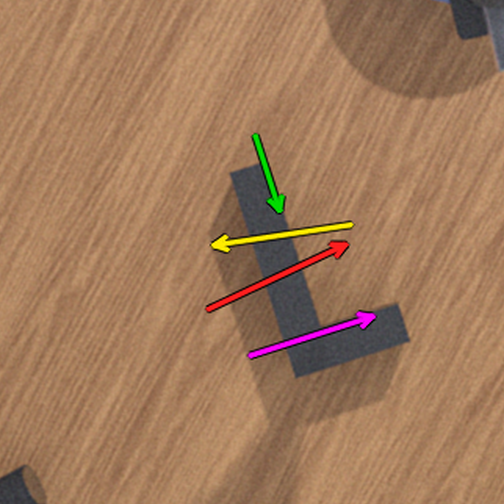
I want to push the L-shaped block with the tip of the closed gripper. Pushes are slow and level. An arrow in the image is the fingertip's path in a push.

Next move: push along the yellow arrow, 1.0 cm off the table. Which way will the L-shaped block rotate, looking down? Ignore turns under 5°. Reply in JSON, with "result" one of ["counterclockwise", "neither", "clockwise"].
{"result": "counterclockwise"}
